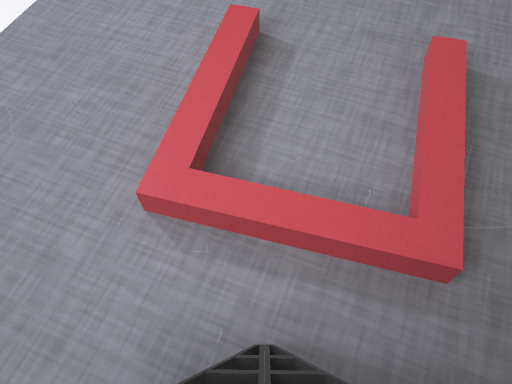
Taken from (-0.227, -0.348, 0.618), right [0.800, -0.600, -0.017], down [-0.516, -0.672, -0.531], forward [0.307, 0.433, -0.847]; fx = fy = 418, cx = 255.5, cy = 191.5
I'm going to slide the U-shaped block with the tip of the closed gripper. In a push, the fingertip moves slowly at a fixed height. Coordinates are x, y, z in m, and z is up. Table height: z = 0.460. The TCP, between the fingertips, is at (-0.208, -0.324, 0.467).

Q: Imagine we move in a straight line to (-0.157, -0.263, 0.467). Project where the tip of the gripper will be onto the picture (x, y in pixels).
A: (272, 161)

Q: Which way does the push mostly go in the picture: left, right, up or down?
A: up

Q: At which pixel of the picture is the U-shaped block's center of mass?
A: (312, 142)

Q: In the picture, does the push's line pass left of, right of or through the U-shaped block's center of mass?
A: Left of it

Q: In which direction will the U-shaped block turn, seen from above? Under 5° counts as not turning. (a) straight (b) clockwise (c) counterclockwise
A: b
